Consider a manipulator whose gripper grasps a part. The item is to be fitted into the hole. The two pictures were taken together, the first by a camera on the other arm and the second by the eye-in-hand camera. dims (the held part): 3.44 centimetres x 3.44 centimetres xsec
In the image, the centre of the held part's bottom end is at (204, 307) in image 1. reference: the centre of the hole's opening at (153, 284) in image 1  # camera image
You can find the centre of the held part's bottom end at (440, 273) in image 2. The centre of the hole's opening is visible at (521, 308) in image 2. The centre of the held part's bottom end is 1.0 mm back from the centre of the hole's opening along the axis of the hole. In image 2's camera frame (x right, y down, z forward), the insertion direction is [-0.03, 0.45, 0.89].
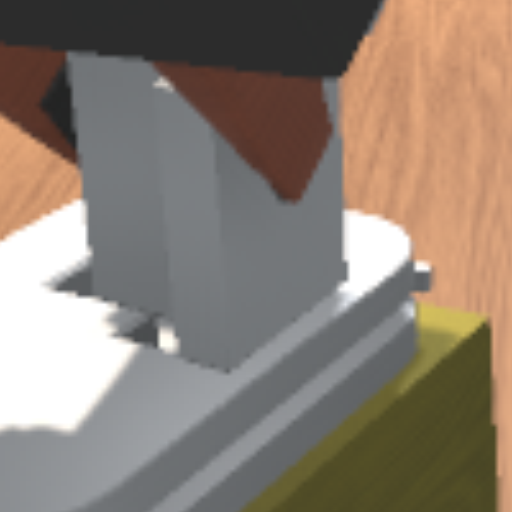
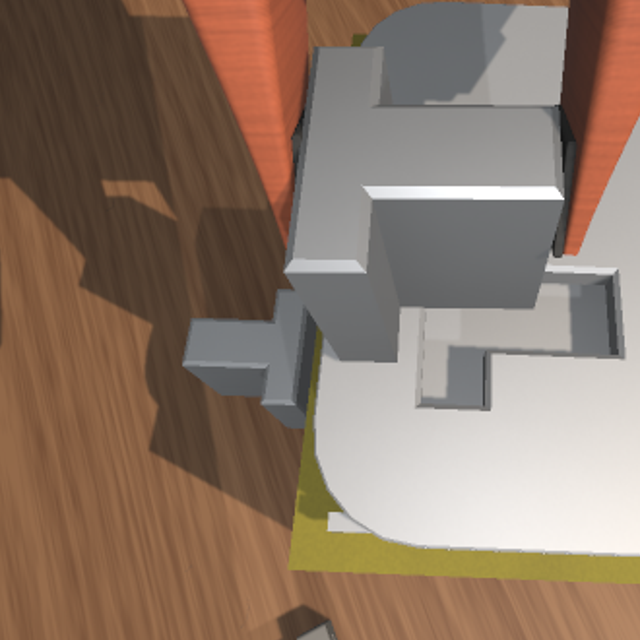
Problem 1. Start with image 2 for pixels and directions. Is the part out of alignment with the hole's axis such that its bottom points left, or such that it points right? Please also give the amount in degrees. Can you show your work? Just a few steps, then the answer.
Bottom at (440, 273)
30 mm back along its center line: (434, 202)
If it were straight, that would be at (444, 204)
The difference has a component of 9.9 px left
At about 6.6 px/mm, that's 9.9 / 6.6 = 1.5 mm
Its tail end leans asin(1.5 / 30) = 3° that way, so its bottom points right
Final answer: right, 3°
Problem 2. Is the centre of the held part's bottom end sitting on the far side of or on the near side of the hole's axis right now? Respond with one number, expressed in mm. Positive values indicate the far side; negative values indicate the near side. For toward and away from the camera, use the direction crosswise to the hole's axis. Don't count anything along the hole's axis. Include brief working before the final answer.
Image 2: bottom at (440, 273), hole at (521, 308)
Image 1: bottom at (204, 307), hole at (153, 284)
Let g be the gap along the axis, d the offset away from image 2's camera, and s the offset to the right in image 2
s ≈ -16.1 mm
In image 2 it looks 0.2 mm out along the axis: 0.33 g + 0.93 d + 0.17 s = 0.2
In image 1 it looks -5.0 mm out along the axis: 0.91 g - 0.25 d + 0.32 s = -5.0
Solving: g = 0.9 mm, d = 2.8 mm
Final answer: +2.8
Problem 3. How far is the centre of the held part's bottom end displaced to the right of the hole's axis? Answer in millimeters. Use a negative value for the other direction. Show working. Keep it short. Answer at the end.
Bottom at (440, 273), hole at (521, 308)
Gap along the axis ≈ 1.0 mm
Pushed straight in, it lands at (440, 275)
Its miss has a component of 85.9 px left
Scale that way ≈ 5.32 px/mm
Offset = 85.9 / 5.32 = 16.1 mm
Final answer: -16.1
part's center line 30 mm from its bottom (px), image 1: (190, 138)
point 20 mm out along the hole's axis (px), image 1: (138, 176)
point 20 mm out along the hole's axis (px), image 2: (536, 270)
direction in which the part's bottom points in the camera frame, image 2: [0.02, 0.46, 0.89]
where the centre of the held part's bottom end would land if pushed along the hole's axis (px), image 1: (204, 313)
